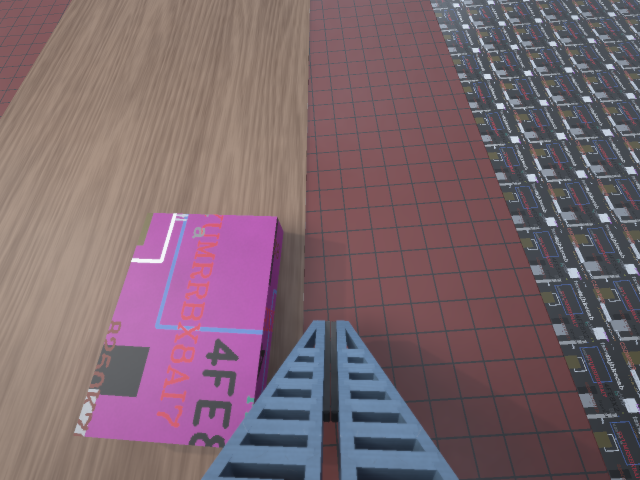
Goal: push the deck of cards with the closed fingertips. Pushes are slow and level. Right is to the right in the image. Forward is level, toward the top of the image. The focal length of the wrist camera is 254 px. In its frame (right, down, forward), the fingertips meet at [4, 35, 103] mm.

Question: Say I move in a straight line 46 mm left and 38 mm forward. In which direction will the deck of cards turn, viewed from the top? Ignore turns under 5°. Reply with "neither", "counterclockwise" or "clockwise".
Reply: counterclockwise
